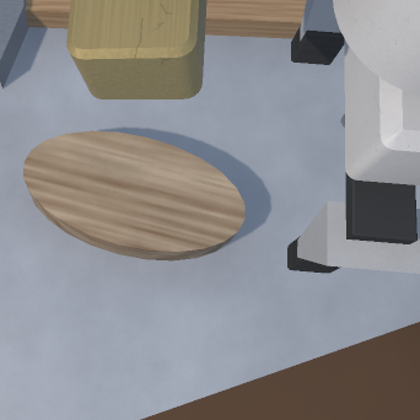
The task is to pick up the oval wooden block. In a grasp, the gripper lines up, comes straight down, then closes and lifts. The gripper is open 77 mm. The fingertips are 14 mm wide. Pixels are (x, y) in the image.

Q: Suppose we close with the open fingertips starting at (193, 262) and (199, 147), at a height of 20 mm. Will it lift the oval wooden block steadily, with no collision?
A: Yes.
